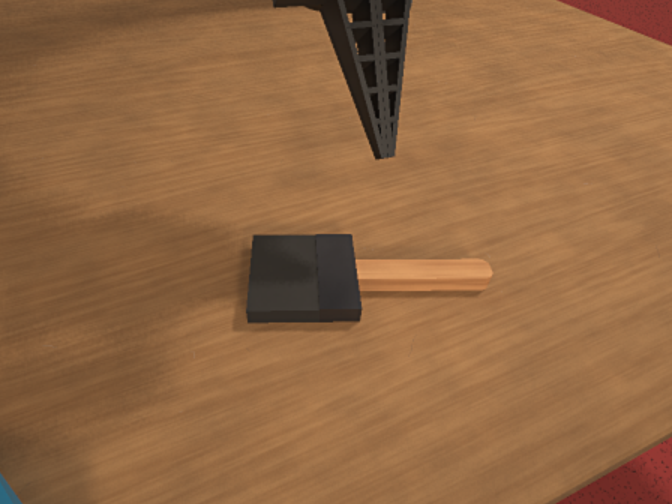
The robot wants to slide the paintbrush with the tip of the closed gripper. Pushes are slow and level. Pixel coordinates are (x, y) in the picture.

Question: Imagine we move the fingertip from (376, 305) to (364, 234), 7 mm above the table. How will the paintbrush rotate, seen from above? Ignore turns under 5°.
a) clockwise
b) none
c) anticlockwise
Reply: c
